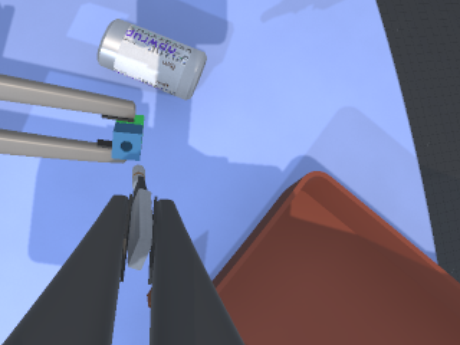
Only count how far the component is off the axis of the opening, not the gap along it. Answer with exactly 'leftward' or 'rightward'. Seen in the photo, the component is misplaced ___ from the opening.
rightward

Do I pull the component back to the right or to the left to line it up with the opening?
left

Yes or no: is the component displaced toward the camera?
Yes

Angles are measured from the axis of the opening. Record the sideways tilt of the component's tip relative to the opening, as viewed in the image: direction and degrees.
Left, 3°
